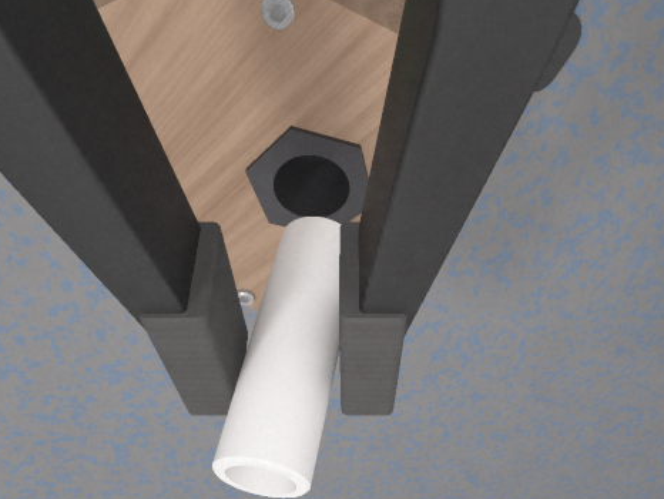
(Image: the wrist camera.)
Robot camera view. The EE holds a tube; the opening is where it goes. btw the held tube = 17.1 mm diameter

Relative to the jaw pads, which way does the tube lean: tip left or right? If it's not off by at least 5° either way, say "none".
right
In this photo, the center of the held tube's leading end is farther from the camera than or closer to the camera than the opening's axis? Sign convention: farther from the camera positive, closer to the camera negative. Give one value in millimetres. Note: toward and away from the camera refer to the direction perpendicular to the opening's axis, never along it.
-0.3
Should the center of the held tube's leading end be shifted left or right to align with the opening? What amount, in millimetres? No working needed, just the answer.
left, 2.4 mm
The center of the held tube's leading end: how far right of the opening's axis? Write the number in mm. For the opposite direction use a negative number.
+2.4
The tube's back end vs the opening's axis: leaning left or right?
left
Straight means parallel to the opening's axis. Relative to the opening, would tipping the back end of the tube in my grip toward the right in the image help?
Yes
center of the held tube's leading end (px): [320, 247]
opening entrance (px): [311, 188]
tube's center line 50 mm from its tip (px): [266, 459]
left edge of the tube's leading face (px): [281, 240]
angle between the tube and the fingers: 91°
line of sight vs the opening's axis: 40°
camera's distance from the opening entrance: 13.9 cm
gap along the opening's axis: 18.4 mm
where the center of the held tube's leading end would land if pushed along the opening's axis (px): [322, 188]
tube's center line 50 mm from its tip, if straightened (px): [313, 462]
